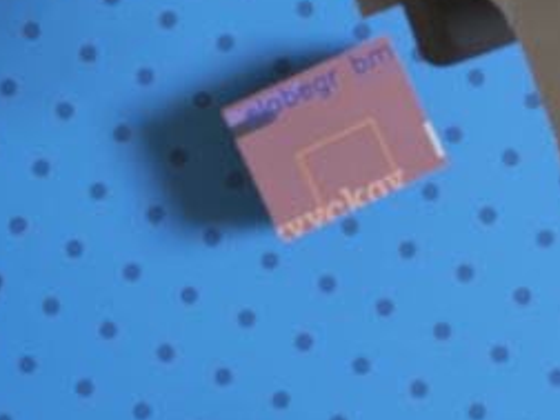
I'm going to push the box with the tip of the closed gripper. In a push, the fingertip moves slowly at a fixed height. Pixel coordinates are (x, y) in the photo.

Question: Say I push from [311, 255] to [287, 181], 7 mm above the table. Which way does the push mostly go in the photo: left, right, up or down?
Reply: up

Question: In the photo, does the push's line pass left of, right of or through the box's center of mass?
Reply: Left of it

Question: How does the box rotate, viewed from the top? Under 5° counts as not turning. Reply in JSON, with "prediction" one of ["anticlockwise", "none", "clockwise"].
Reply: {"prediction": "clockwise"}
